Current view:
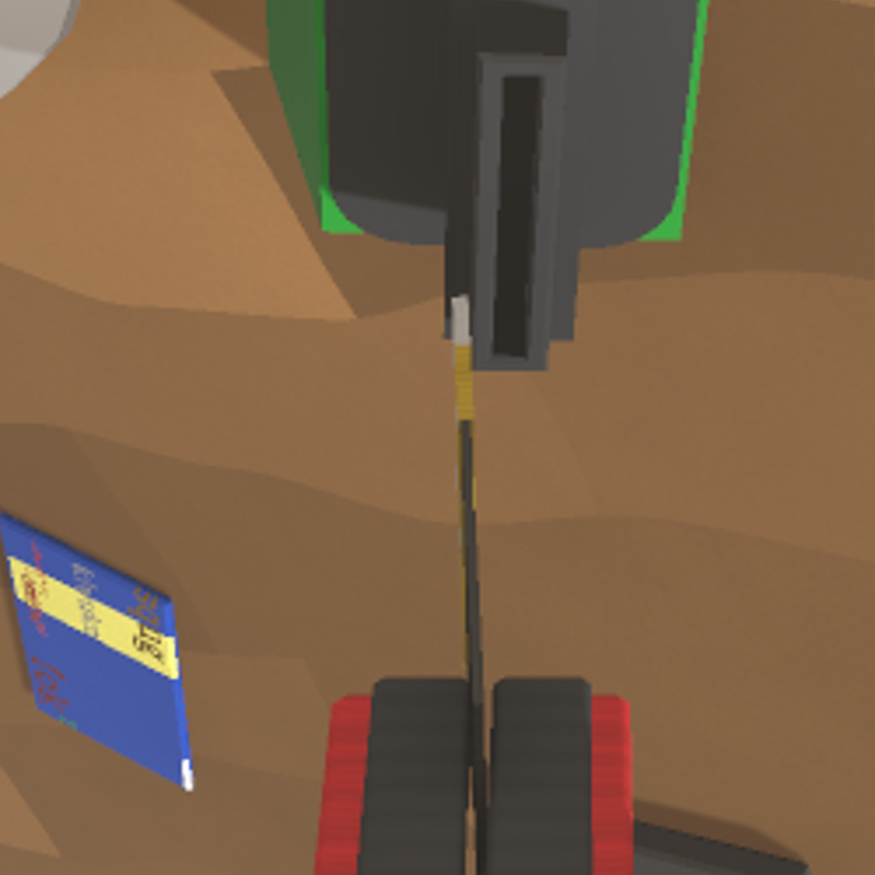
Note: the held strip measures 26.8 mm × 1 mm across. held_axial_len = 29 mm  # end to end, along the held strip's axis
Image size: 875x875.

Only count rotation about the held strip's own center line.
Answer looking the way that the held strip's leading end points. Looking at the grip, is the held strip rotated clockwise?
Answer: No
